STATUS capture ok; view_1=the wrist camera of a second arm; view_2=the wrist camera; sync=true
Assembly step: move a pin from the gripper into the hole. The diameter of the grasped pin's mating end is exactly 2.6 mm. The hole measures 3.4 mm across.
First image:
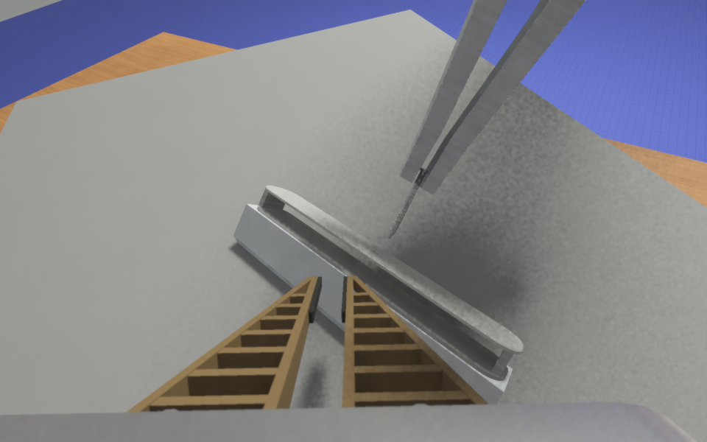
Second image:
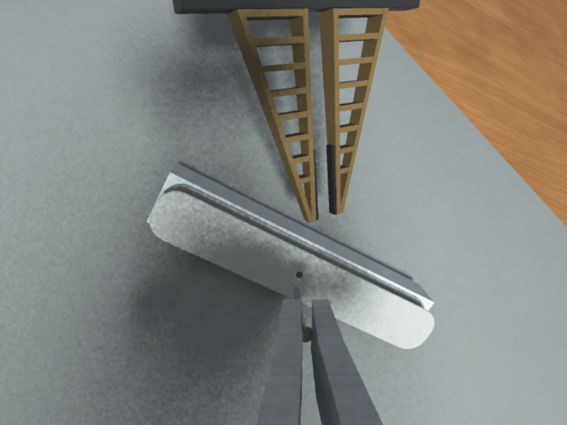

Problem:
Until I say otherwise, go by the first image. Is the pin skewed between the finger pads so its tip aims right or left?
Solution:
Right
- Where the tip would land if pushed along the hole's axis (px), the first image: (381, 254)
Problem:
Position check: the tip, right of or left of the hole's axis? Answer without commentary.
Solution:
Right
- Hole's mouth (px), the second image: (299, 275)
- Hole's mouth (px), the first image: (376, 252)
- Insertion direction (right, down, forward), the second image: [-0.06, -0.31, 0.95]
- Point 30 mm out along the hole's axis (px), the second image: (307, 314)
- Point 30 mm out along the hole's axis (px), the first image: (406, 192)
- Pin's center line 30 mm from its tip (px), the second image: (303, 328)
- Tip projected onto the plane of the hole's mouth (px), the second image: (293, 276)
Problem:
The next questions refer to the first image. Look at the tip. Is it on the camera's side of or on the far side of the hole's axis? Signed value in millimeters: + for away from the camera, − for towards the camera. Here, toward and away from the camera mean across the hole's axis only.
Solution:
0.5
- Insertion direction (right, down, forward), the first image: [-0.43, 0.88, 0.18]
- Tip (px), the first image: (389, 238)
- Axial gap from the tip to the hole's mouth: 8.3 mm
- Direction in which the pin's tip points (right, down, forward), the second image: [-0.06, -0.31, 0.95]
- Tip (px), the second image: (295, 285)
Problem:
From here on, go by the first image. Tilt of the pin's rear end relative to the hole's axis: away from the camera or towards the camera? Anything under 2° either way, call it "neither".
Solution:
neither
